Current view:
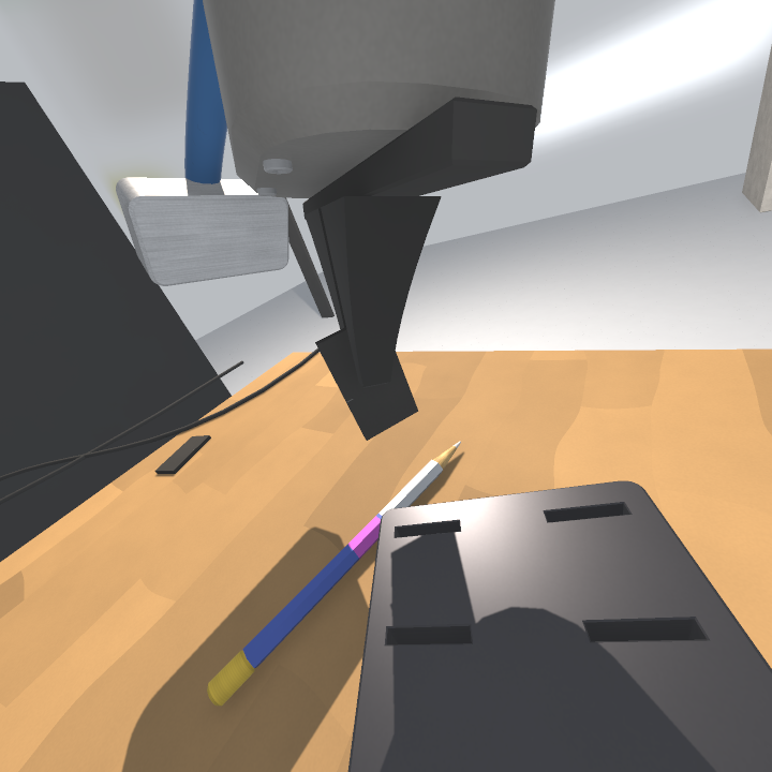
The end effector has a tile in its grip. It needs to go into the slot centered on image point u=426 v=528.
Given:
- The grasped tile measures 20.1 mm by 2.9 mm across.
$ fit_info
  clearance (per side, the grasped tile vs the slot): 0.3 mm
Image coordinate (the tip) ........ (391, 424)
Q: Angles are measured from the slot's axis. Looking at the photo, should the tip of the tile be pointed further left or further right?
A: It should be pointed further left.
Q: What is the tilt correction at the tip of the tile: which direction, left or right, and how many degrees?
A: Left, 2°
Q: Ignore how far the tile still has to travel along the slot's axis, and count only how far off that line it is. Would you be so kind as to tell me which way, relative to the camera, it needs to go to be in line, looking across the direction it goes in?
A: Toward the camera
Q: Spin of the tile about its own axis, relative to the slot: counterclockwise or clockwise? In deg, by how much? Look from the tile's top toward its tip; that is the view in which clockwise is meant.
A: Counterclockwise, 29°
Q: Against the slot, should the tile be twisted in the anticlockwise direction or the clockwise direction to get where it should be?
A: clockwise
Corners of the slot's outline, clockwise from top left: (395, 527), (459, 520), (460, 530), (394, 537)
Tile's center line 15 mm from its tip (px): (375, 388)
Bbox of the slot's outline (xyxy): [394, 520, 460, 537]
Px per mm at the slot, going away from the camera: 2.8
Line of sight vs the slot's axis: 37°
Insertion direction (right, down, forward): [0.30, 0.82, 0.48]
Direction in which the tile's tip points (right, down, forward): [0.34, 0.80, 0.50]
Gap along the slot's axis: 26.1 mm
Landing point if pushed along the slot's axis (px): (412, 477)
